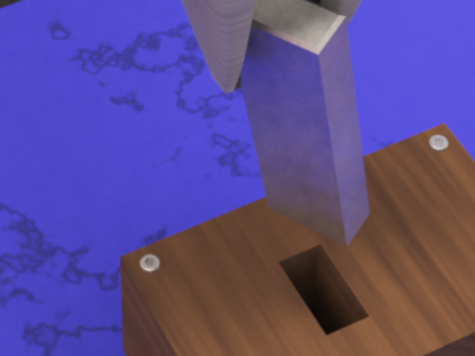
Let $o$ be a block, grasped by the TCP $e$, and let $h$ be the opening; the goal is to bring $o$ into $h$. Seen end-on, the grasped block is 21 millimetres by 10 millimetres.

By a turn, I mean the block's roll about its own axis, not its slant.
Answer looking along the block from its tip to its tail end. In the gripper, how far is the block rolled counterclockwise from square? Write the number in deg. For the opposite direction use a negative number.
-28
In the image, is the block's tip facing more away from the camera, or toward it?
away
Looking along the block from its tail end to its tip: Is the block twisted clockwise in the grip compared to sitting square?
no
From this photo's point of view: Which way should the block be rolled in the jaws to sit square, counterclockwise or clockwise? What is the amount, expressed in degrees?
clockwise, 28 degrees
